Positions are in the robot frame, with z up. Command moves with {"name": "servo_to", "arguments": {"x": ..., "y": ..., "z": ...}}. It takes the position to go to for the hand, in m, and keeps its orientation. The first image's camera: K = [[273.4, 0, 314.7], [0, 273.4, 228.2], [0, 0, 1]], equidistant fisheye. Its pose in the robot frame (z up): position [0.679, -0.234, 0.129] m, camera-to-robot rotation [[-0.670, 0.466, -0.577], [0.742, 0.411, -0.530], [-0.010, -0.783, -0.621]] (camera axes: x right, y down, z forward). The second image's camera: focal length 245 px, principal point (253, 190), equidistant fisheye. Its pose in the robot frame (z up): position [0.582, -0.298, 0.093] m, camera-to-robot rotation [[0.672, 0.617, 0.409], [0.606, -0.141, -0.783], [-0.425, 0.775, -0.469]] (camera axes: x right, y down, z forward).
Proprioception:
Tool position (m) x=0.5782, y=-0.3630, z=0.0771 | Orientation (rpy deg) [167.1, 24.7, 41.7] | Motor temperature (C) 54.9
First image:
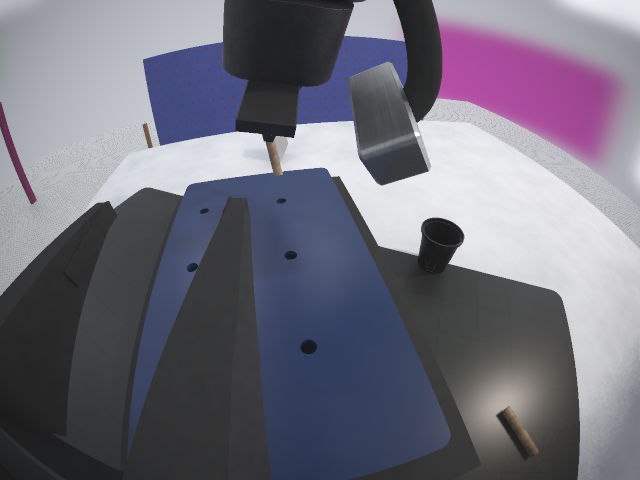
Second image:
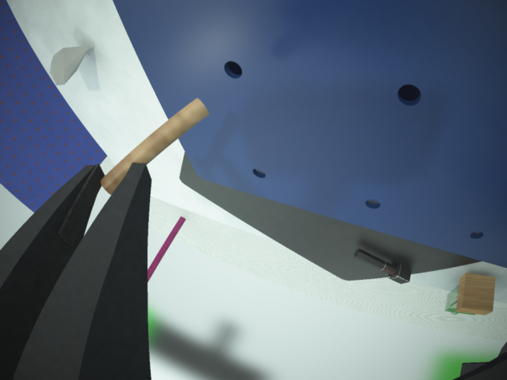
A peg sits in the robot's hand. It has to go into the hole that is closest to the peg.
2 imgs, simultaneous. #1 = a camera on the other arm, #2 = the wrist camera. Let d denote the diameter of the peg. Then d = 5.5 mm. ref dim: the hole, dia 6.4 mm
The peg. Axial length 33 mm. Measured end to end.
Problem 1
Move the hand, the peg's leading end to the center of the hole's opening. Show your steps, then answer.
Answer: Now at x=0.5782, y=-0.3630, z=0.0771
Move by x=-0.0011, y=-0.0011, z=-0.0194
x: 0.5782 - 0.0011 = 0.5771
y: -0.3630 - 0.0011 = -0.3641
z: 0.0771 - 0.0194 = 0.0577
Answer: {"name": "servo_to", "arguments": {"x": 0.5771, "y": -0.3641, "z": 0.0577}}
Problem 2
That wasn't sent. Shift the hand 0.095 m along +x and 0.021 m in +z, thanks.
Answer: {"name": "servo_to", "arguments": {"x": 0.6732, "y": -0.3630, "z": 0.0981}}
